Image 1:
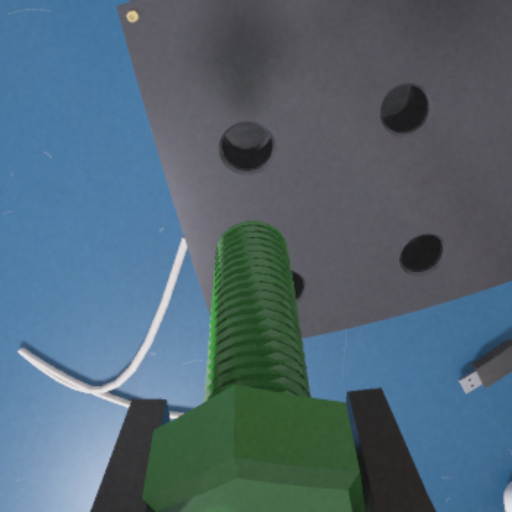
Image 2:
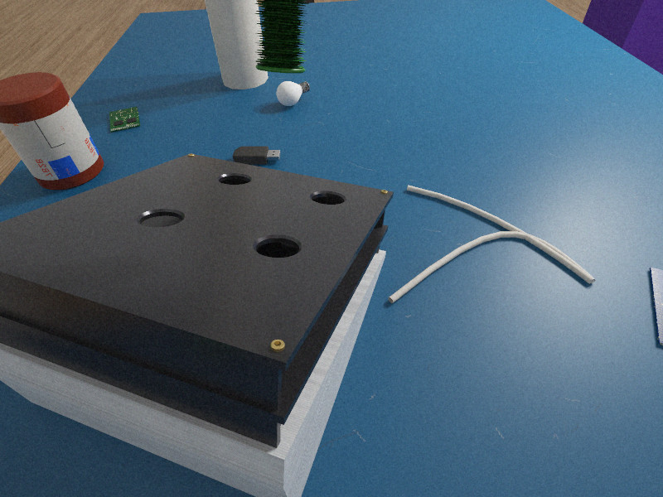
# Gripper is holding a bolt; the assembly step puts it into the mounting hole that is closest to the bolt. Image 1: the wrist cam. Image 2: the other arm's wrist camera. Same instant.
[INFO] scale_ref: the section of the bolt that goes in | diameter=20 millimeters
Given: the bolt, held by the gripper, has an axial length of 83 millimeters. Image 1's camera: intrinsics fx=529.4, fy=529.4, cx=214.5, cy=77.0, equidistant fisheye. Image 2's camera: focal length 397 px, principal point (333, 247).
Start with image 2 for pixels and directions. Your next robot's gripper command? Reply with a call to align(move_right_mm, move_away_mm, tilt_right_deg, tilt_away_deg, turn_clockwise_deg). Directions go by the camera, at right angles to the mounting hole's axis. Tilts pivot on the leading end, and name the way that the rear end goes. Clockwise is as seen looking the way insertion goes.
align(-0.1, 0.1, 0, 0, 0)
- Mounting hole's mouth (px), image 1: (247, 148)
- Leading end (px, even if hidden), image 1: (251, 250)
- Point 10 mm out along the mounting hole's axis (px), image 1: (247, 157)
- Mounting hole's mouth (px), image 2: (277, 245)
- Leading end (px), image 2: (280, 70)
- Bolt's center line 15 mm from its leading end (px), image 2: (281, 26)
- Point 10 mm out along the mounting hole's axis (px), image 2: (278, 227)
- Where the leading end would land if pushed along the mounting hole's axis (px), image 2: (278, 245)
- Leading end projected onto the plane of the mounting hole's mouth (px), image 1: (247, 148)
